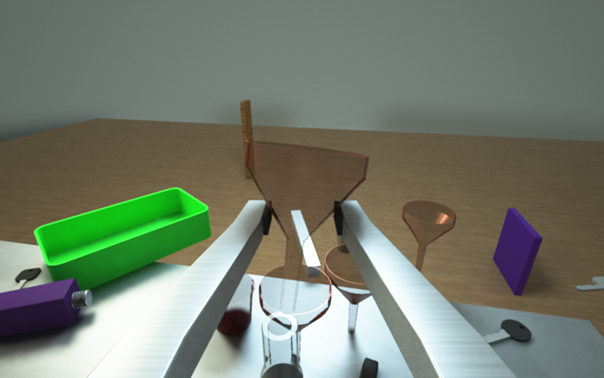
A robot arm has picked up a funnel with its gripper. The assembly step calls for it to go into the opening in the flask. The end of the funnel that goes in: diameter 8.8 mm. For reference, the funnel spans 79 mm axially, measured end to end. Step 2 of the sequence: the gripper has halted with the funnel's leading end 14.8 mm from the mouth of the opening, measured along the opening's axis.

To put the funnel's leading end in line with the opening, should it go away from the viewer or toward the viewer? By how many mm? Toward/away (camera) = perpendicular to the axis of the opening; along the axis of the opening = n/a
4.7 mm away
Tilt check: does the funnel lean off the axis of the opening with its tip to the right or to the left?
left
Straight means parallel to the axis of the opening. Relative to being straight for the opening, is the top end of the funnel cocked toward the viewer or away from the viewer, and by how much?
Away from the viewer, 14°
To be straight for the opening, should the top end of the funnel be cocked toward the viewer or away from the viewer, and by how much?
Toward the viewer, 14°
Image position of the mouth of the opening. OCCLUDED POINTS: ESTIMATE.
(279, 325)
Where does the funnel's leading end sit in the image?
(287, 310)
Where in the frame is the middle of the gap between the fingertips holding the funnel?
(302, 209)
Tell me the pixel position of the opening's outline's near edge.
(279, 335)
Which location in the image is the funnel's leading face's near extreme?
(287, 314)
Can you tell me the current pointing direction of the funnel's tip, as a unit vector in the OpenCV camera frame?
[-0.12, 0.98, 0.17]
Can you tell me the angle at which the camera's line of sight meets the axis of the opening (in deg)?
42
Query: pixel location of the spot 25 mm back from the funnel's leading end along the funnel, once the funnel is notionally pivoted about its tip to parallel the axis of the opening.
(286, 269)
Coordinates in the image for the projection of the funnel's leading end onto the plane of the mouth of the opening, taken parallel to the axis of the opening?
(287, 332)
